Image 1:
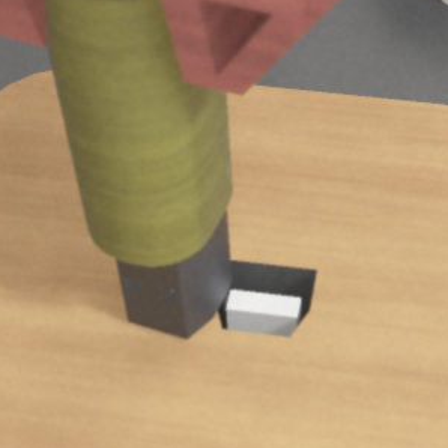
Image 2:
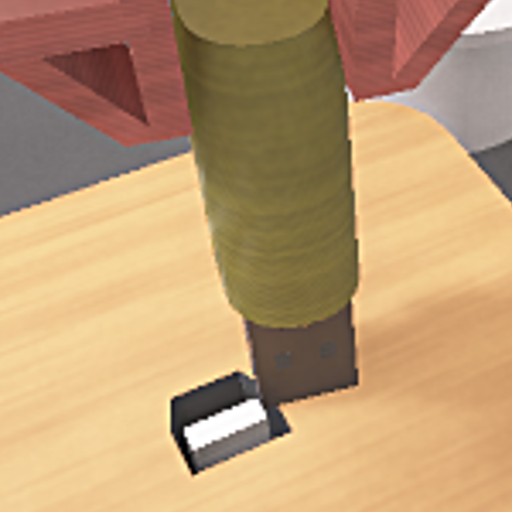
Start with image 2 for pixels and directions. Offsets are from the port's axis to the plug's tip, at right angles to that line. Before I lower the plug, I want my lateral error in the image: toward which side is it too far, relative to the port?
The right.
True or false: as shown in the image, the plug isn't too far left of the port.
True
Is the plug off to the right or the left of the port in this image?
The right
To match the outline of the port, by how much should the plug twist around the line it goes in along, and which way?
Anticlockwise, 11°.
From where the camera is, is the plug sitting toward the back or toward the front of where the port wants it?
back
